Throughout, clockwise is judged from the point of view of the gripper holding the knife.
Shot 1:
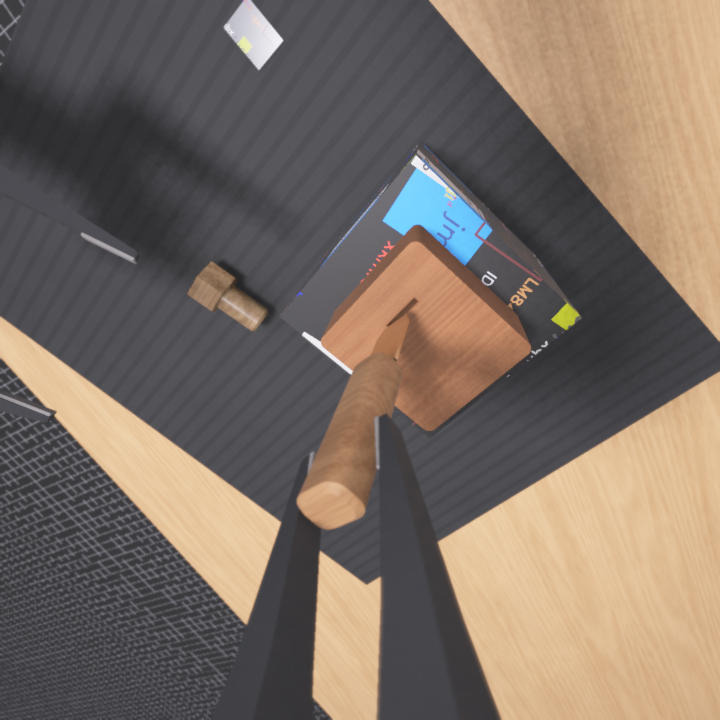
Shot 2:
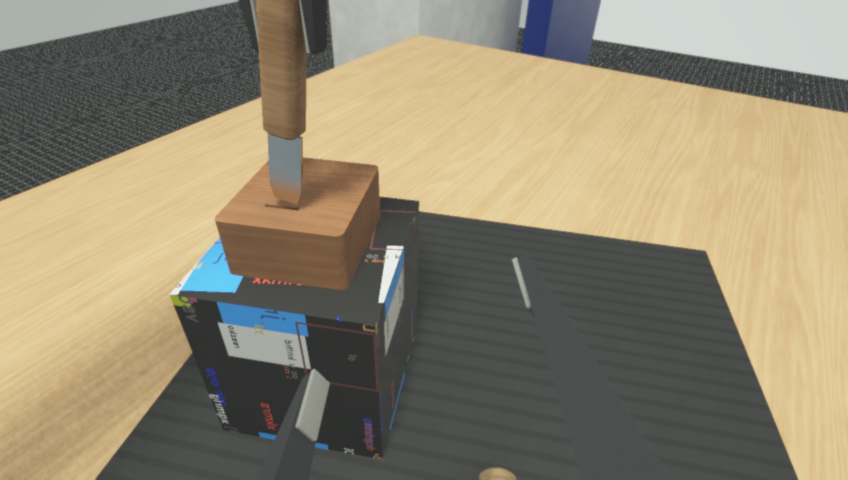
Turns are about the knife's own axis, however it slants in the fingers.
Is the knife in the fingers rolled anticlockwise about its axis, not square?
yes
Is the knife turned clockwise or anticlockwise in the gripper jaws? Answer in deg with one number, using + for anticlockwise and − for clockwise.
8.3
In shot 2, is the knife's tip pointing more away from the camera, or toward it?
away
